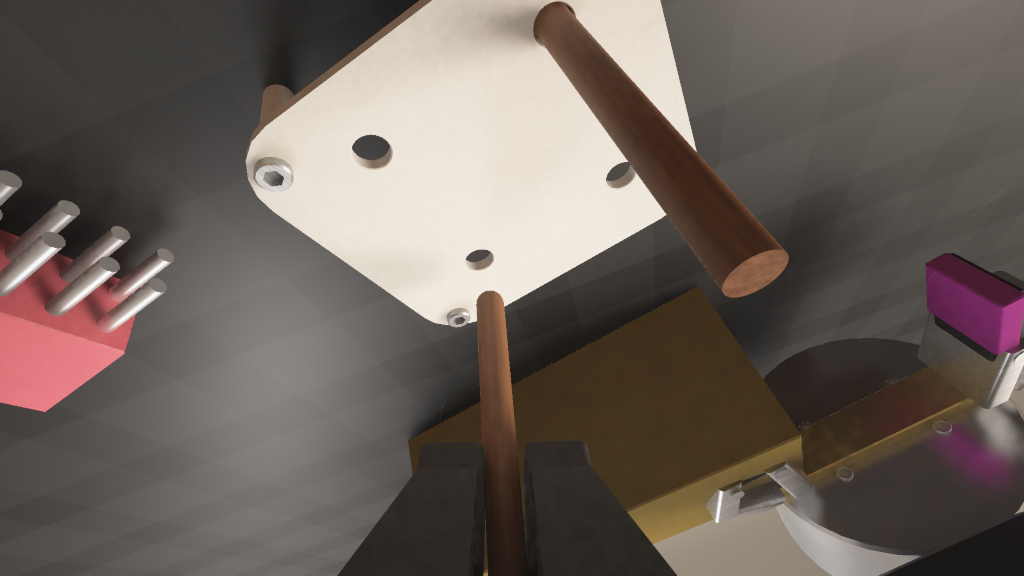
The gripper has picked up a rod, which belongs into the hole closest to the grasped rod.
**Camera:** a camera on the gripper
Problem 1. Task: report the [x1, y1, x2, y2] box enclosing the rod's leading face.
[483, 289, 495, 297]

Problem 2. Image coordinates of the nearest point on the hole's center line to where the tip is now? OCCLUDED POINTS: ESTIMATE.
[489, 291]

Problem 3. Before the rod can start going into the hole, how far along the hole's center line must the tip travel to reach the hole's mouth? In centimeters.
0.8 cm

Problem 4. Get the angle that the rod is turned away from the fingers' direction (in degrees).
20

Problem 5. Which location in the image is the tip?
[489, 293]

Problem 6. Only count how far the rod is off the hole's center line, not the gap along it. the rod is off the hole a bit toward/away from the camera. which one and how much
away, 1 mm

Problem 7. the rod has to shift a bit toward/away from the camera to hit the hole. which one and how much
toward, 1 mm

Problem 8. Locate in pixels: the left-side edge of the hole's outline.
[465, 264]

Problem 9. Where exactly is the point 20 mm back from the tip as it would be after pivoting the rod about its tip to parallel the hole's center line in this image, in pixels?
[518, 386]

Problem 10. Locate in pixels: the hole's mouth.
[479, 260]

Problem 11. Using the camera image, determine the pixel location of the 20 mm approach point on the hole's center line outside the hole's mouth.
[505, 343]

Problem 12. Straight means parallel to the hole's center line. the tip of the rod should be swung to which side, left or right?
left

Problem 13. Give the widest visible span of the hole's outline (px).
29

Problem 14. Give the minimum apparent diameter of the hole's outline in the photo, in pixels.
20

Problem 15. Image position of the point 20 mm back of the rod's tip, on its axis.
[495, 390]

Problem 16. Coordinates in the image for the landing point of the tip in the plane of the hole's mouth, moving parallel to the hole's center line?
[479, 262]

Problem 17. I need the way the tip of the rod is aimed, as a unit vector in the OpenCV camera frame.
[-0.08, -0.77, 0.63]
